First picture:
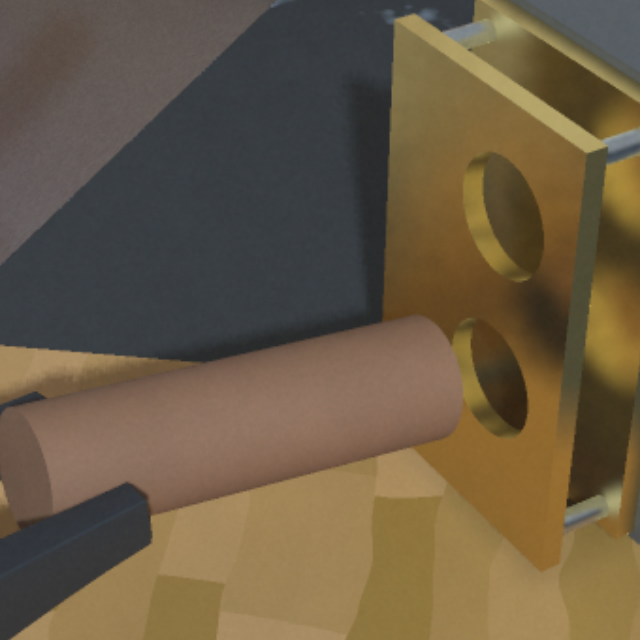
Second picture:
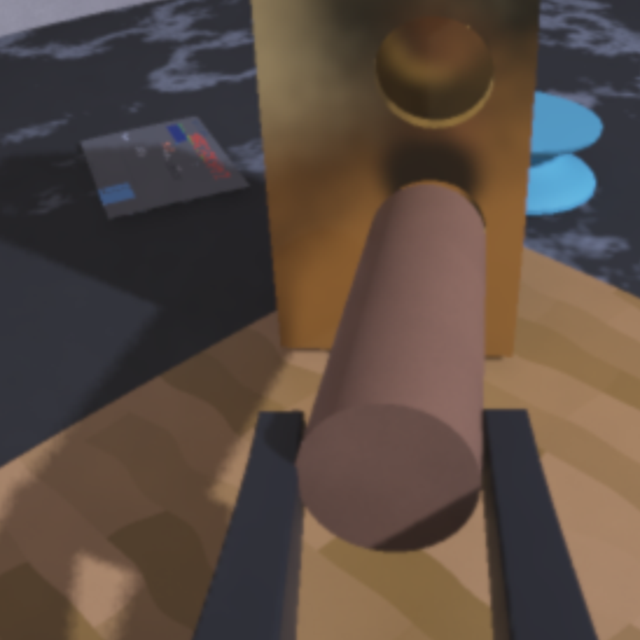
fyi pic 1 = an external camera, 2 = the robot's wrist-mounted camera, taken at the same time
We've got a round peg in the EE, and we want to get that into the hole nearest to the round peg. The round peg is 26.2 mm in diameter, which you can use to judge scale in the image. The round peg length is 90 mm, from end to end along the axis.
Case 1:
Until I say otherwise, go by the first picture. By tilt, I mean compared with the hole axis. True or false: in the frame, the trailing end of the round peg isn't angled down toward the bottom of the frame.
True
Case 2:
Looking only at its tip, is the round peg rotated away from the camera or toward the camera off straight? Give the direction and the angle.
Away from the camera, 3.5°
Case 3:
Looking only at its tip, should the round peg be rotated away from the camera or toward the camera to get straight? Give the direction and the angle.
Toward the camera, 3.5°
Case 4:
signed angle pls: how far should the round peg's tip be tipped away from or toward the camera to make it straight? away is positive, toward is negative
-3.5°
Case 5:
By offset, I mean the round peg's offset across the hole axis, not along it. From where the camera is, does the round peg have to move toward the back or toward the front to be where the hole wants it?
back
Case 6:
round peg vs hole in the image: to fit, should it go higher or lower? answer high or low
low
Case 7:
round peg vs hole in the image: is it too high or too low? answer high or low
high
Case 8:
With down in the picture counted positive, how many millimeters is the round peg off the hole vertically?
-4.9 mm
